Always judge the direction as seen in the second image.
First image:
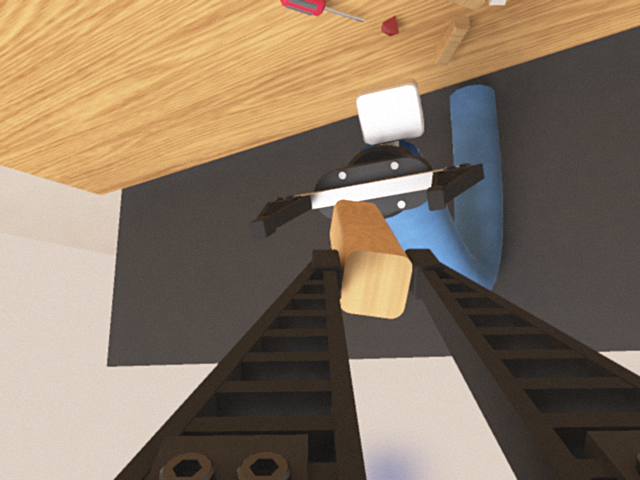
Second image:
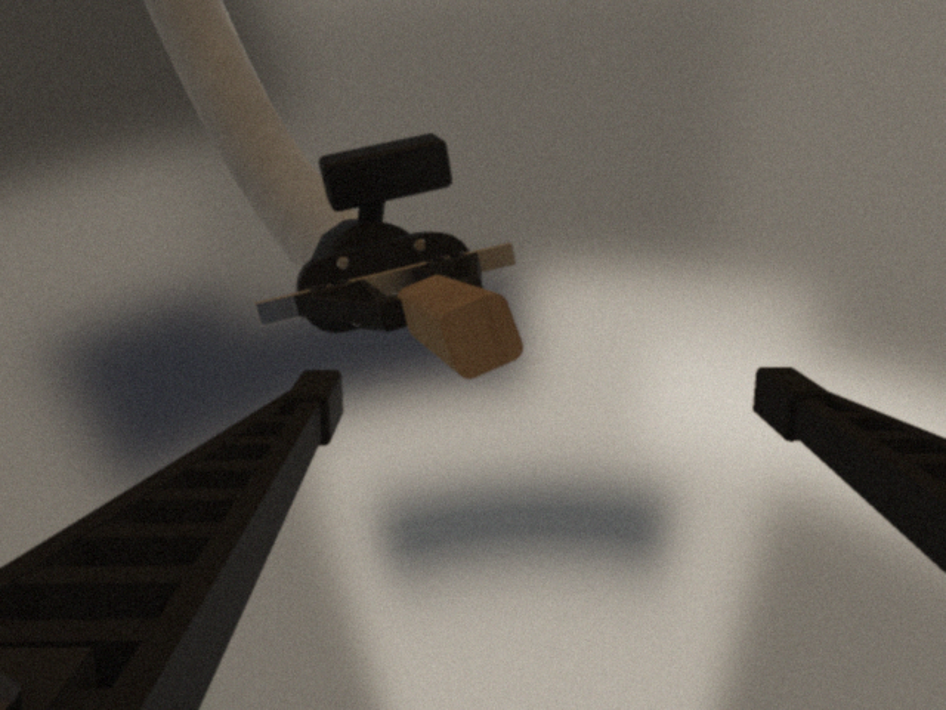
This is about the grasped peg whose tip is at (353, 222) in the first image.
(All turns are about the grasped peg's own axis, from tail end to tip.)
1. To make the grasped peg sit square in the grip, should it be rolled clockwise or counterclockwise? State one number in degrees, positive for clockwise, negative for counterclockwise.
+8.7

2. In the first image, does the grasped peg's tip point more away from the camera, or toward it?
Away
